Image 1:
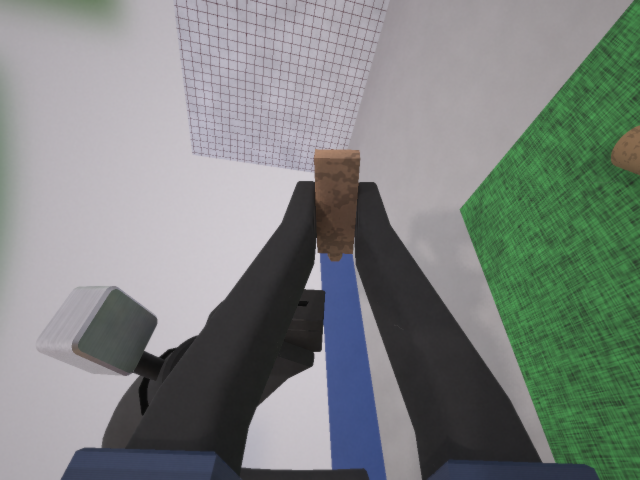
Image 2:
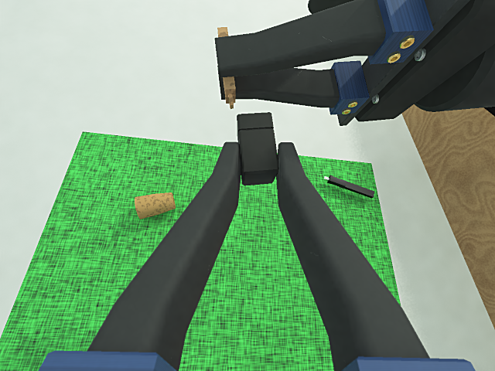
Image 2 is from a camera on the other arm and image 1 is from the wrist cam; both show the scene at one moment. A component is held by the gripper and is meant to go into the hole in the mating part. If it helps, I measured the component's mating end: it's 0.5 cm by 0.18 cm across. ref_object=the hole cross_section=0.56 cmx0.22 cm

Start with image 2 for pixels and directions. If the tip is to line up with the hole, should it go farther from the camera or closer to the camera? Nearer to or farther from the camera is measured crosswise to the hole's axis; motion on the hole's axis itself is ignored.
Closer
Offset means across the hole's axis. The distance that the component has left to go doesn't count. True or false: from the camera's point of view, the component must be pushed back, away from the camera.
False
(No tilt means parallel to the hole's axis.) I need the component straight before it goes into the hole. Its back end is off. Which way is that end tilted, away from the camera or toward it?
Toward the camera.
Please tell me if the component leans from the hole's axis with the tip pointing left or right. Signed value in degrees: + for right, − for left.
+2
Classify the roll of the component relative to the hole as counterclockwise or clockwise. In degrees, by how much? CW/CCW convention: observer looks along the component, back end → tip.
1 degree counterclockwise
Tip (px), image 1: (335, 260)
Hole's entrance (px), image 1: (301, 303)
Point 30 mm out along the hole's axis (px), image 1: (299, 244)
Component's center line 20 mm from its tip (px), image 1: (336, 212)
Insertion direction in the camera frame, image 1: [-0.05, 0.70, 0.71]
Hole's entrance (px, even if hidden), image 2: (253, 123)
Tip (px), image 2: (231, 107)
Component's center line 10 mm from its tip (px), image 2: (229, 88)
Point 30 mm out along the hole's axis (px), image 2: (245, 62)
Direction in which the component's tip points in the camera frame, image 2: [0.13, 0.97, -0.18]
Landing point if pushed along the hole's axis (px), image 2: (234, 137)
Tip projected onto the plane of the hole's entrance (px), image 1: (332, 288)
